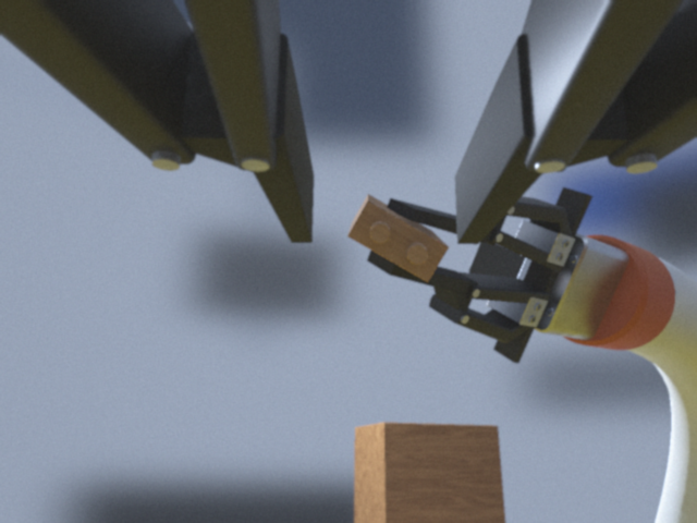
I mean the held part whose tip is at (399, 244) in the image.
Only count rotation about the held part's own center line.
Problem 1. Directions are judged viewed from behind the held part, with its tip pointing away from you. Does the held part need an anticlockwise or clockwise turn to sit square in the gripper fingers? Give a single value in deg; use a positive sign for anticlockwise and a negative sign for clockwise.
-10
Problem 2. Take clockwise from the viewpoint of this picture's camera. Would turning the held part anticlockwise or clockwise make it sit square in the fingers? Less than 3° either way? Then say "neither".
Anticlockwise
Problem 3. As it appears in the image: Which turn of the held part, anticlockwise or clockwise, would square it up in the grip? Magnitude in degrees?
Anticlockwise, 10°
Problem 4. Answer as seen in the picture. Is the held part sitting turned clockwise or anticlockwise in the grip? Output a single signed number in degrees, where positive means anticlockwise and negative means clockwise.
-10
